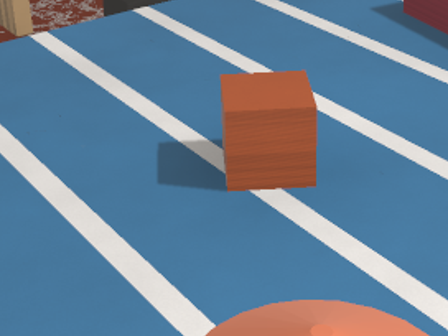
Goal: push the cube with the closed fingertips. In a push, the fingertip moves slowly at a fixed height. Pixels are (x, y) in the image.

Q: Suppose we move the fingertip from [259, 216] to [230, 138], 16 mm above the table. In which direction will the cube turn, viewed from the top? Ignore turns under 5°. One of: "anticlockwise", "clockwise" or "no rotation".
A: clockwise
